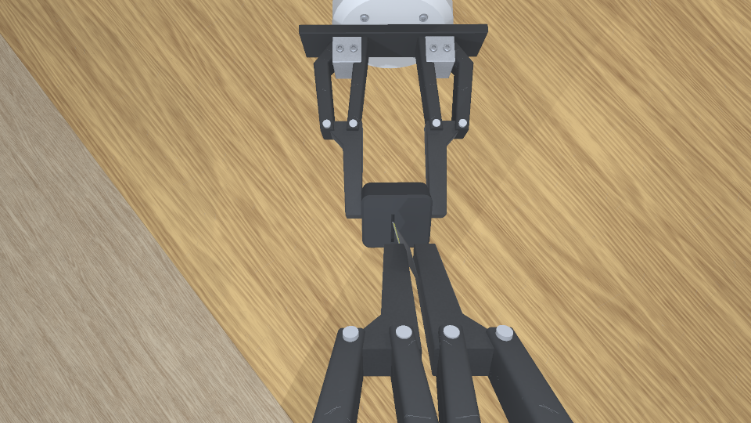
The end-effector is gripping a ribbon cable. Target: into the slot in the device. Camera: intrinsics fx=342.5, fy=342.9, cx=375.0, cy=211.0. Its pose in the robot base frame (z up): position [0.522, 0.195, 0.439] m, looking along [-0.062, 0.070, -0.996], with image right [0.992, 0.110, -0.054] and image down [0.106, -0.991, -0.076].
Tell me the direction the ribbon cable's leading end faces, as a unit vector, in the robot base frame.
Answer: [-0.14, 0.21, -0.97]
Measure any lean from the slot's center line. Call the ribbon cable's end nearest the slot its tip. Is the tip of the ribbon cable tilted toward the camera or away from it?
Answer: away
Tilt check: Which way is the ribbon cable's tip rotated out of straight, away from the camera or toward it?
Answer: The tip is rotated 17° away from the camera.
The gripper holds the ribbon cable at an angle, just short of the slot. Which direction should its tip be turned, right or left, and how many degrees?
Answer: Right, 6 degrees
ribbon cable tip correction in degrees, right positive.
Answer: 6
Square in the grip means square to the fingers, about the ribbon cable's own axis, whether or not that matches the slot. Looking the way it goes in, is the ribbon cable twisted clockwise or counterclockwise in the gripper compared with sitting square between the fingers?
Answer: It's twisted counterclockwise in the gripper.
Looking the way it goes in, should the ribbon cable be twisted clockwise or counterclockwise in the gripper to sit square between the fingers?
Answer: It should be twisted clockwise in the gripper.
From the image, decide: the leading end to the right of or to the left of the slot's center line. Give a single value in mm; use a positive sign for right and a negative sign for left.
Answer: 1.7
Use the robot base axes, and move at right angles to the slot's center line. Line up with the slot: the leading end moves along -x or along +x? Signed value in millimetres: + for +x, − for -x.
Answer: -1.7
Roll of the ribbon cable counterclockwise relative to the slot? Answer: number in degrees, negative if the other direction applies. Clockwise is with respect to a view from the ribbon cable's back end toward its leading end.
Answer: 16
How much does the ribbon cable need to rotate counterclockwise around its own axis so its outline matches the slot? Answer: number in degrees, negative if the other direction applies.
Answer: -16
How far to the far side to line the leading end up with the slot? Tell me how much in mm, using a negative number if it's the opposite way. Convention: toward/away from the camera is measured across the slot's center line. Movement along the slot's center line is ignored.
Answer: -0.5
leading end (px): (396, 236)
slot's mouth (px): (392, 228)
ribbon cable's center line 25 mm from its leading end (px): (404, 248)
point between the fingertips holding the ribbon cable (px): (409, 254)
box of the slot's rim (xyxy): [391, 214, 394, 242]
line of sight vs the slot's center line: 29°
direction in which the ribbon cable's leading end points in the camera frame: [-0.07, -0.15, 0.99]
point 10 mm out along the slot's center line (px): (393, 238)
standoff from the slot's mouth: 7.5 mm
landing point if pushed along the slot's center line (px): (396, 229)
